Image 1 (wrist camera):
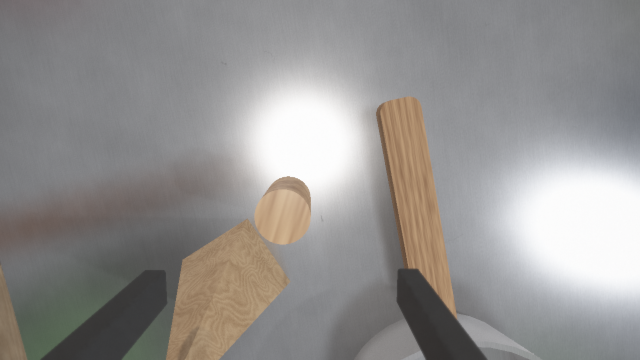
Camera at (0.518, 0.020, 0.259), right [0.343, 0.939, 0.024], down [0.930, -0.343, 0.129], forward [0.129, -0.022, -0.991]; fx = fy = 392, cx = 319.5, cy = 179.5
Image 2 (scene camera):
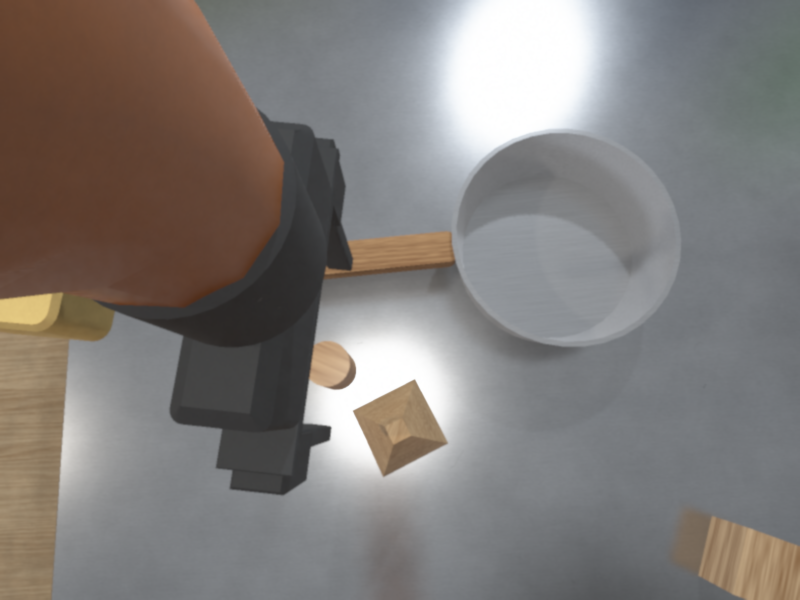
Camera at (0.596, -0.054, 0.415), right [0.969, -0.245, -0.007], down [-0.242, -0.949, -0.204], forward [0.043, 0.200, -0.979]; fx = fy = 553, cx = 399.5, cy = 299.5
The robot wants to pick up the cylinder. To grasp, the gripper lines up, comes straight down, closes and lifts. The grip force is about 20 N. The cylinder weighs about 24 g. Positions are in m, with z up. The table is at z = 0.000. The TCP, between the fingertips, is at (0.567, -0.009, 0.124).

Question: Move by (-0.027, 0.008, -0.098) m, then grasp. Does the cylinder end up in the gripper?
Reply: No

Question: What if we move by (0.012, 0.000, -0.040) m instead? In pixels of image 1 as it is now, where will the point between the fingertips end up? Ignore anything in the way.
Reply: (298, 274)

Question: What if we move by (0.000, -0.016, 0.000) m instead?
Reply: (242, 300)

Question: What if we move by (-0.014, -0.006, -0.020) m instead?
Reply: (260, 241)

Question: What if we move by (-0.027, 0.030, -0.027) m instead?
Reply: (331, 178)

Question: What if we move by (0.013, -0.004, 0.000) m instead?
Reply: (284, 321)

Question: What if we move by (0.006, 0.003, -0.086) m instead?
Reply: (301, 234)

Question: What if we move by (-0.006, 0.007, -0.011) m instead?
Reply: (294, 254)
